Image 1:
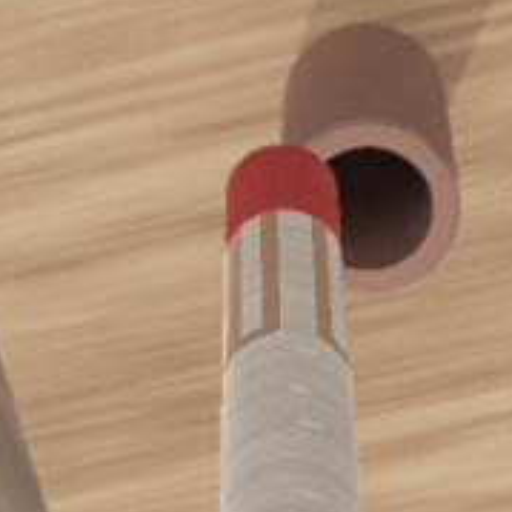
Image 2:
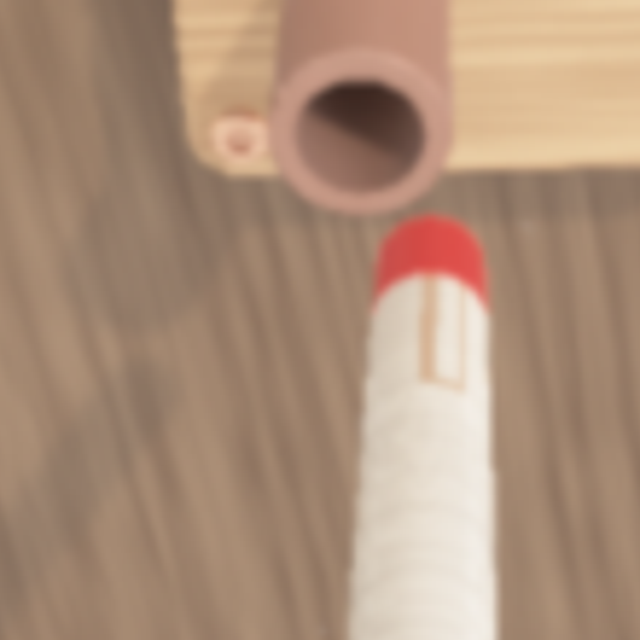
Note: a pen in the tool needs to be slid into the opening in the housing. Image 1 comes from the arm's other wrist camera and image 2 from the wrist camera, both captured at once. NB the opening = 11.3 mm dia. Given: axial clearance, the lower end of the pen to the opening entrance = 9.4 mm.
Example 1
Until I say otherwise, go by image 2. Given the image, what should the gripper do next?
Tilt the pen's tail end 8° to the far side, pivoting on its leading end. Move the pen 6.1 mm left and 6.3 mm to the near side. Then slide it straight in.
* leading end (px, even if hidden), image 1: [281, 188]
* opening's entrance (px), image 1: [367, 209]
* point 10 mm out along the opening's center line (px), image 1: [368, 251]
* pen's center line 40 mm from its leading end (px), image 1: [289, 467]
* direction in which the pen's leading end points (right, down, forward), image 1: [-0.03, -0.53, 0.85]
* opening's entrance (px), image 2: [360, 136]
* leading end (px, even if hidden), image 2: [430, 260]
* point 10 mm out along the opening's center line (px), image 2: [357, 197]
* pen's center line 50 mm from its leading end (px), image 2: [422, 595]
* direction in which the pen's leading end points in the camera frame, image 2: [0.02, -0.48, 0.88]
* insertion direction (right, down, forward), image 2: [0.01, -0.59, 0.81]
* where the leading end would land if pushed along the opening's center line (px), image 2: [430, 202]
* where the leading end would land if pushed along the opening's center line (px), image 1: [284, 151]
